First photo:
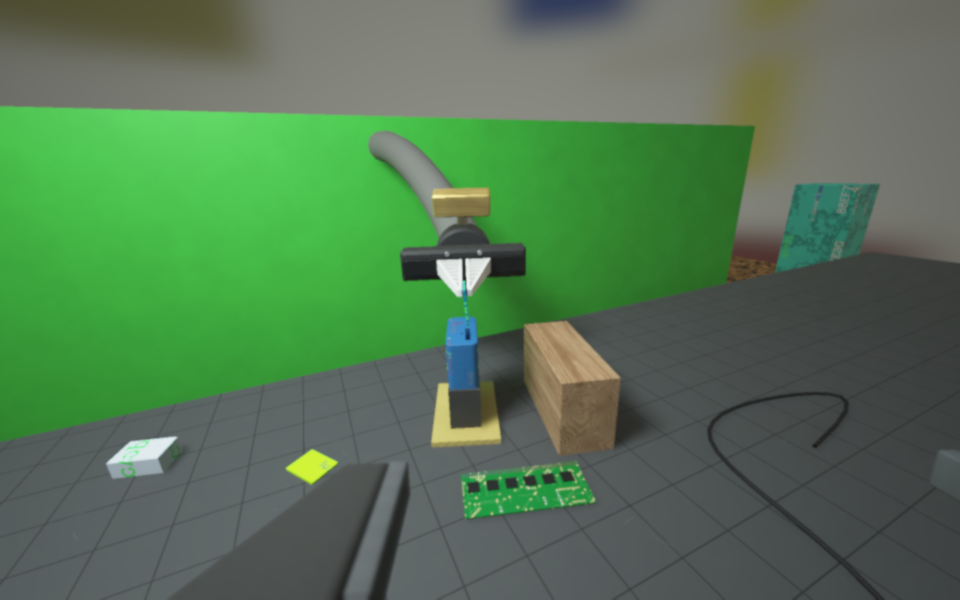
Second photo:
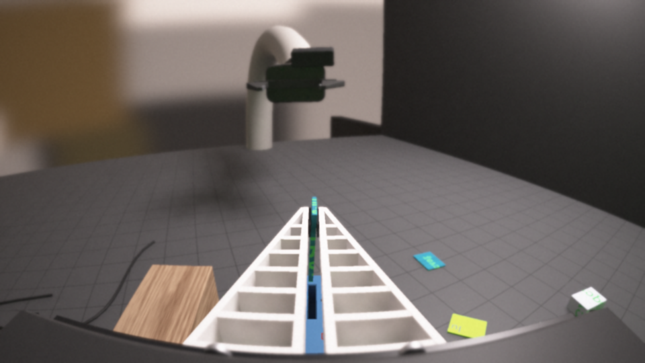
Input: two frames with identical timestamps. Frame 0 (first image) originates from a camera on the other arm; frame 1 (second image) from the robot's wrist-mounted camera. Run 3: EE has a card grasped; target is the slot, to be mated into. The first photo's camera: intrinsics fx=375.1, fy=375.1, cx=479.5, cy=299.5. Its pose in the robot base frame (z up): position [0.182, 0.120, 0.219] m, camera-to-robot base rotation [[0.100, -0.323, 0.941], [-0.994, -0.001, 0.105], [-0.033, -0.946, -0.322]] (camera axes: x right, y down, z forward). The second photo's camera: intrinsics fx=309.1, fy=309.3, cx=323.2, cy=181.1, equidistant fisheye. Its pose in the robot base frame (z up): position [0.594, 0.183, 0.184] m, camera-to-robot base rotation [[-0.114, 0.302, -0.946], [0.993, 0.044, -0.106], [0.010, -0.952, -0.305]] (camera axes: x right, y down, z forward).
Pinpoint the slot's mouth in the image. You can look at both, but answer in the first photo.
(467, 333)

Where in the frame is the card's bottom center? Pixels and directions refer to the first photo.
(467, 321)

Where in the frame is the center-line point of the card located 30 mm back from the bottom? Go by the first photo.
(464, 287)

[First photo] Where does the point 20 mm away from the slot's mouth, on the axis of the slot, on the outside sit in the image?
(466, 312)

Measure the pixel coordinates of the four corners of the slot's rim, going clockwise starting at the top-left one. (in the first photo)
(465, 327), (470, 327), (470, 339), (465, 339)

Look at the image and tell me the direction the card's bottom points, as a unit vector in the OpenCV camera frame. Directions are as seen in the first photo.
[0.09, 0.92, 0.38]

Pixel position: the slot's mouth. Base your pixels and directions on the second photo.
(311, 300)

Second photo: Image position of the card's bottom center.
(310, 268)

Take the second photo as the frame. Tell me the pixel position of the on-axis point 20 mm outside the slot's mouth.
(311, 266)

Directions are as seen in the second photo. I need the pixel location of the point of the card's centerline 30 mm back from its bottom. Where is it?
(314, 209)

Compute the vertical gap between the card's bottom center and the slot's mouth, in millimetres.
14 mm

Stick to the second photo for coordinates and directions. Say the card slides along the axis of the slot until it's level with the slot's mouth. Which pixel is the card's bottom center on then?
(311, 291)

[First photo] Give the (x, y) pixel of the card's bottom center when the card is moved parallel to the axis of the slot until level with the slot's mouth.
(468, 336)

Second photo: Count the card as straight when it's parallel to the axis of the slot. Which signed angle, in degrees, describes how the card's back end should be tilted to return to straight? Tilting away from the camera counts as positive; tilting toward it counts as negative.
-3°

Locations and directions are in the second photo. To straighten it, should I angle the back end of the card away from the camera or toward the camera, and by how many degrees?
Toward the camera, 3 degrees

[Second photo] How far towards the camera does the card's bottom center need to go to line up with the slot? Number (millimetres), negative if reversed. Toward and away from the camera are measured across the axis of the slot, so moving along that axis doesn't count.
7

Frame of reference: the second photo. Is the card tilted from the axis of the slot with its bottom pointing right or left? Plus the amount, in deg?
Left, 3°

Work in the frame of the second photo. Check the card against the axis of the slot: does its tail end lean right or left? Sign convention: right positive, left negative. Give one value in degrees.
3
